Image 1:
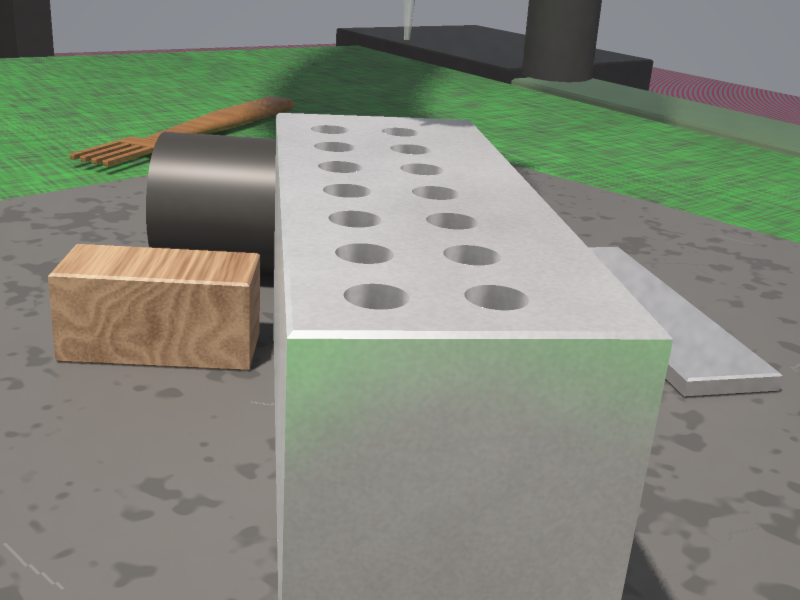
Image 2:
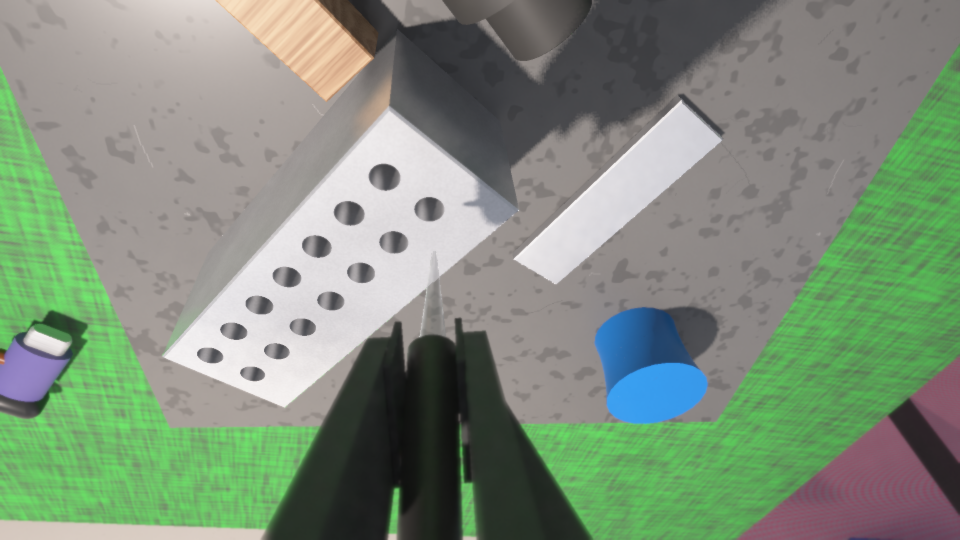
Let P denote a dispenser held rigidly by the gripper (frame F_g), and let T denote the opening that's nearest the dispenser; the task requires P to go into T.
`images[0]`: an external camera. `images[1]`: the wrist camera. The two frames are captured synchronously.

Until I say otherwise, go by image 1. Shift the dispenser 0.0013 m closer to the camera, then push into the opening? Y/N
Yes. It's already straight, so go ahead.
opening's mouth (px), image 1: (400, 132)
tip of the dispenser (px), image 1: (407, 39)
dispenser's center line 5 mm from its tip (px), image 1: (408, 15)
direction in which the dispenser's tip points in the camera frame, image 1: [-0.05, 0.91, 0.41]
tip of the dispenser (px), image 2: (434, 252)
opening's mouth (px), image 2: (429, 209)
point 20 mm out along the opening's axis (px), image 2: (430, 256)
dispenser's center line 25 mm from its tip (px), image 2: (433, 327)
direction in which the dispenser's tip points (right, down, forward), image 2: [-0.05, -0.66, 0.75]
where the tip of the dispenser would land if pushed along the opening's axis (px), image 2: (433, 207)
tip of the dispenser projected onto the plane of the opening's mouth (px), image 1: (400, 130)

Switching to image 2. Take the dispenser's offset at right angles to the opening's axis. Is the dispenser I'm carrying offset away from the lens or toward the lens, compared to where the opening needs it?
It's offset toward the lens.

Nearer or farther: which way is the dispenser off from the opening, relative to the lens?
Nearer
